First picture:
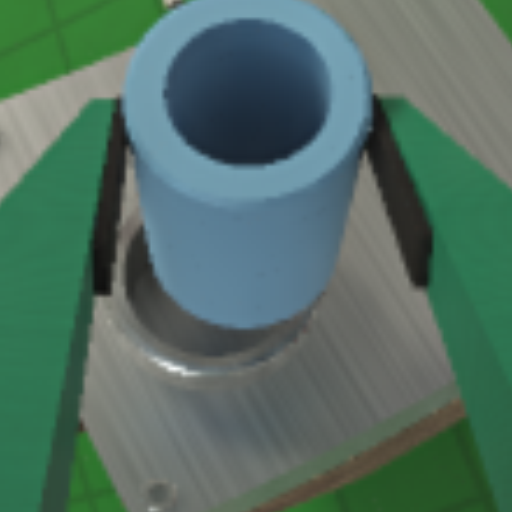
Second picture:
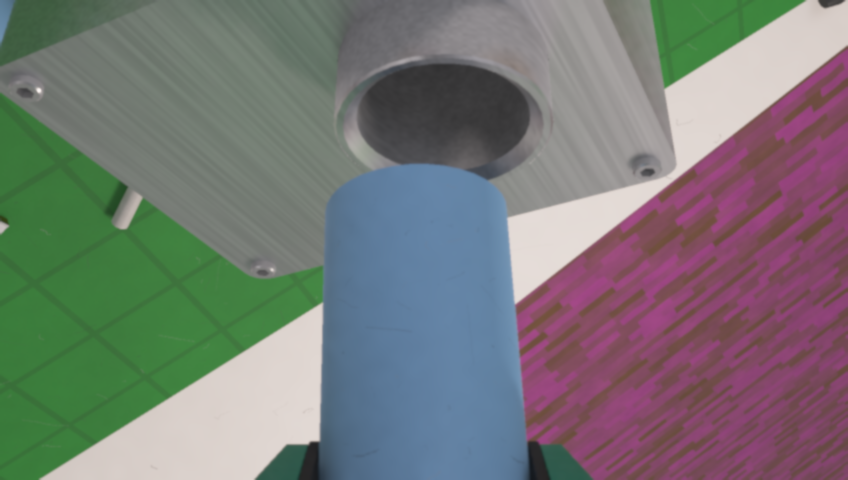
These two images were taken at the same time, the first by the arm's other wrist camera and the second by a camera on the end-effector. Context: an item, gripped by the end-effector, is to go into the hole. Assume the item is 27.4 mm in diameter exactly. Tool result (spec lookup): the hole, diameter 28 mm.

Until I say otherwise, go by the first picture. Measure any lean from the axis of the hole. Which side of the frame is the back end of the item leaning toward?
Left
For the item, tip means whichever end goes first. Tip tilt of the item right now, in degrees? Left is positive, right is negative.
-2.1°
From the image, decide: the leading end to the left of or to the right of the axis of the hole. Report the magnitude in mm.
right, 4.2 mm
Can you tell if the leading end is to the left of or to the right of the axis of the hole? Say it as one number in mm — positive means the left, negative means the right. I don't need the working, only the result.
-4.2
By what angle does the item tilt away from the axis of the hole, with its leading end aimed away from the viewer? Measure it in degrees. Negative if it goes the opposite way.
-1.3
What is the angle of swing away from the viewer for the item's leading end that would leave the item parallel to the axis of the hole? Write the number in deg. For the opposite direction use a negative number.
1.3
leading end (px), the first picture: (244, 238)
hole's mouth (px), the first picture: (212, 269)
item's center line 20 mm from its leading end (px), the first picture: (245, 187)
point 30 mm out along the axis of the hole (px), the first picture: (217, 206)
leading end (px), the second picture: (416, 215)
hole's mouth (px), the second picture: (443, 130)
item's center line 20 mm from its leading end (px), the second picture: (419, 336)
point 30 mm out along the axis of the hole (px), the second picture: (444, 297)
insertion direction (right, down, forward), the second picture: [0.00, -0.86, 0.52]
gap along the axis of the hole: 16.1 mm
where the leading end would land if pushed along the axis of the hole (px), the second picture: (416, 130)
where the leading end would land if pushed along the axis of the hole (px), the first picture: (240, 269)
